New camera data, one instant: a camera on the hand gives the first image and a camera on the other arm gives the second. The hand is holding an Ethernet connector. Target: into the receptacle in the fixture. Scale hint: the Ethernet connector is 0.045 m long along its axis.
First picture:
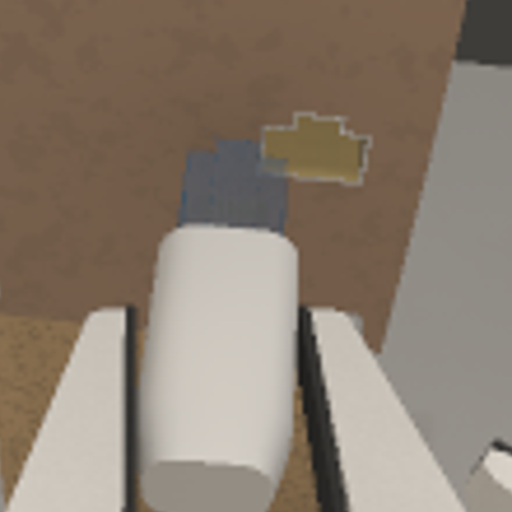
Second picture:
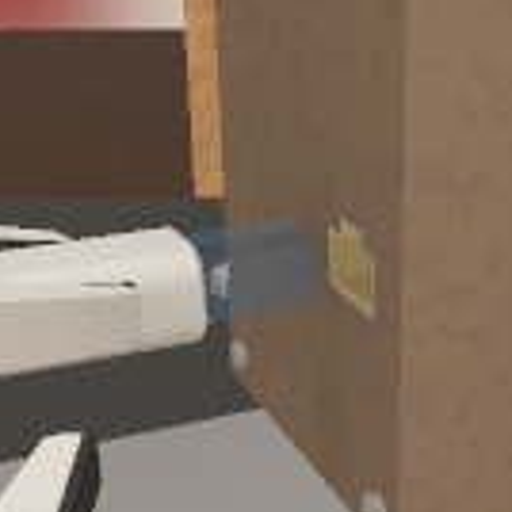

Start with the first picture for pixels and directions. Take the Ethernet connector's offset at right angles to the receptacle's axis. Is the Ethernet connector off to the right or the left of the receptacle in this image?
The left
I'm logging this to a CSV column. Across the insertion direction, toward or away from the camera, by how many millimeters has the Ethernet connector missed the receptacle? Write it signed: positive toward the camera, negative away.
-1.2
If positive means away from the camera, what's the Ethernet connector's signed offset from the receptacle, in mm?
+1.2 mm
